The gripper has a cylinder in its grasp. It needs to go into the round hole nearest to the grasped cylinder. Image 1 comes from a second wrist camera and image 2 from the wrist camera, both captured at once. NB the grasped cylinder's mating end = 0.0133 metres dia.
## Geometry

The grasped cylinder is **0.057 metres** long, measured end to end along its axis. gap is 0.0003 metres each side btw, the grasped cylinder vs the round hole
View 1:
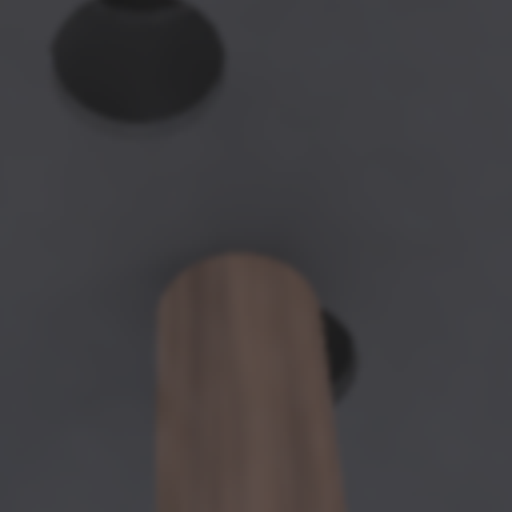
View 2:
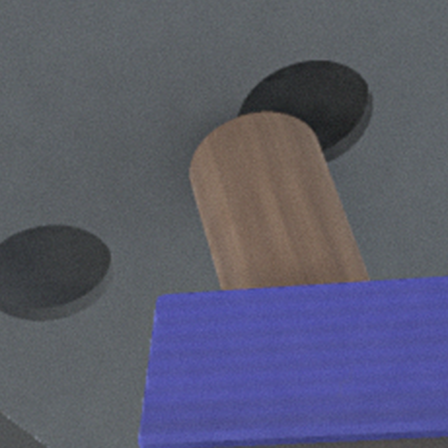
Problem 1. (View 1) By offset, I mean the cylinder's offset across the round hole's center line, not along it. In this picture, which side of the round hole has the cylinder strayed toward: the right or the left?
It has strayed toward the left.

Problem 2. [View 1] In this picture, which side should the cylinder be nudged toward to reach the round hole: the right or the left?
It should be nudged toward the right.

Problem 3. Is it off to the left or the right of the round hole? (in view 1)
left

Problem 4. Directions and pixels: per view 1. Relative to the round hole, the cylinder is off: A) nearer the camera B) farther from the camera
A
